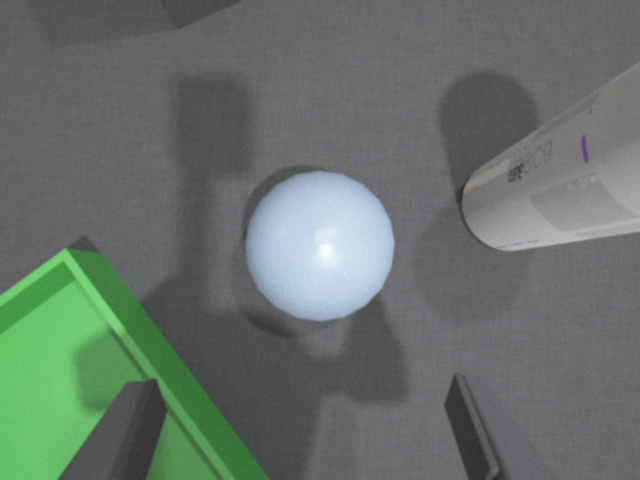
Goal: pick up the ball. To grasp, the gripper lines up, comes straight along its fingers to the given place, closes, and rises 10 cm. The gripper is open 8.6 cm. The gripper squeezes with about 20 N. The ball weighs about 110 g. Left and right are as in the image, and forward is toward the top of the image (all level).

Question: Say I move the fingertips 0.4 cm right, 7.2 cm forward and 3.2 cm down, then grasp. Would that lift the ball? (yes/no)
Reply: no

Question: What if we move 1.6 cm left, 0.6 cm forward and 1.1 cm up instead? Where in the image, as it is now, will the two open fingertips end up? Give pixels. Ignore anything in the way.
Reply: (90, 384) and (405, 378)

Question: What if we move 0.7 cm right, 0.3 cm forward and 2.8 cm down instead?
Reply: (209, 365) and (438, 361)

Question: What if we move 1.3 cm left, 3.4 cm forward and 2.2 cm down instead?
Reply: (152, 279) and (387, 277)
